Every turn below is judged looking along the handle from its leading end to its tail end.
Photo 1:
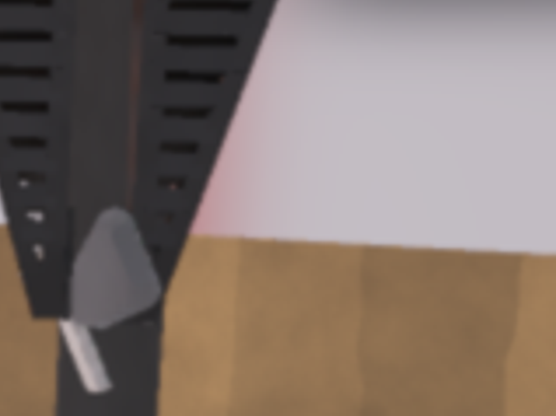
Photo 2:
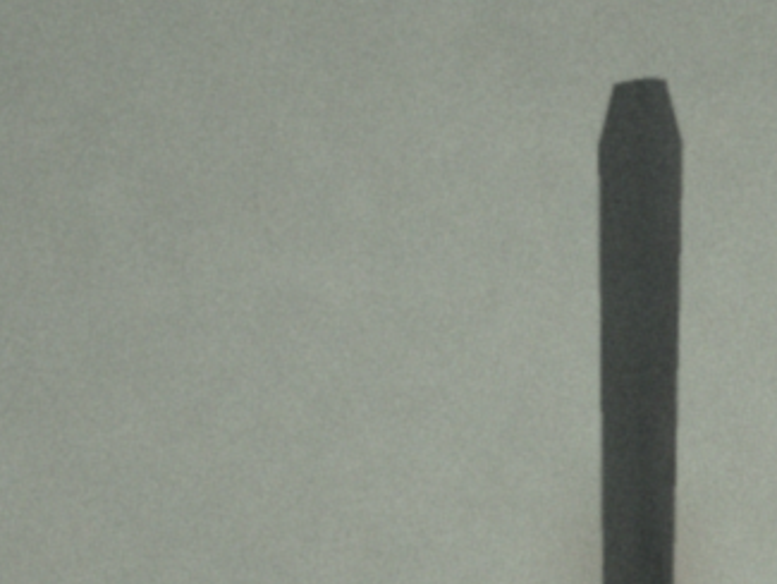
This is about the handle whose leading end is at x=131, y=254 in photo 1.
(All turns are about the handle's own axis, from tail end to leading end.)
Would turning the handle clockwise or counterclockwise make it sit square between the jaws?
clockwise
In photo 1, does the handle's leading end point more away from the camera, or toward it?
toward
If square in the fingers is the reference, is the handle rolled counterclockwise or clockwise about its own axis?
counterclockwise
